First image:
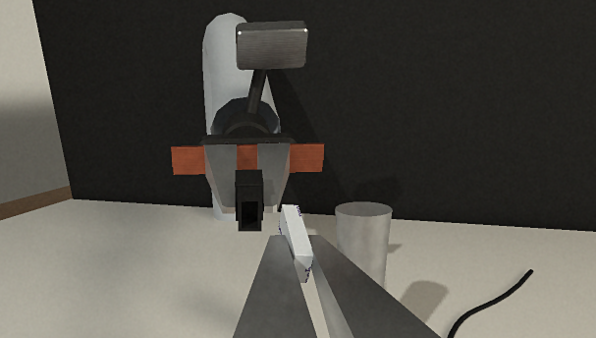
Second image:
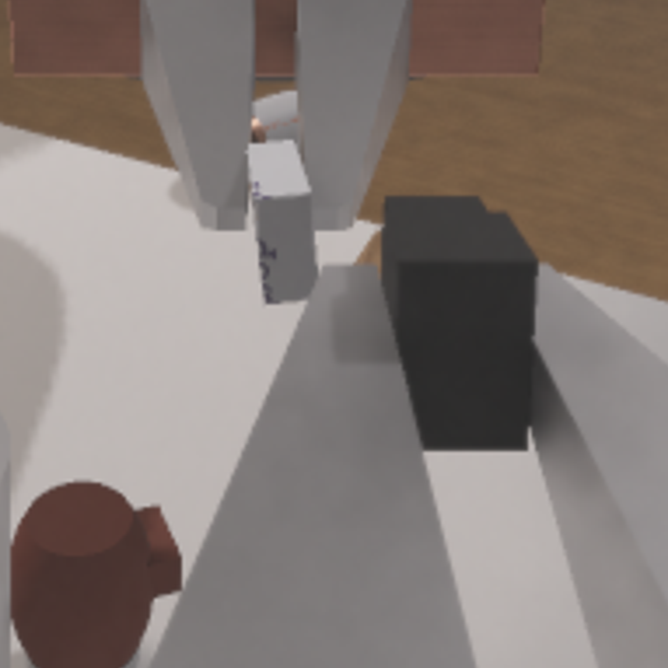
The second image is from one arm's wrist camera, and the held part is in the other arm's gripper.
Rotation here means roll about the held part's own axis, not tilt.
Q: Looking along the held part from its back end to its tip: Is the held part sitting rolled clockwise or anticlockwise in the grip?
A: Clockwise
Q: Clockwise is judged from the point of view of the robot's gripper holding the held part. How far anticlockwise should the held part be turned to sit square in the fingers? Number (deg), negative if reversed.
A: +6
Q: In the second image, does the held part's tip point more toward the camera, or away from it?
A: Toward
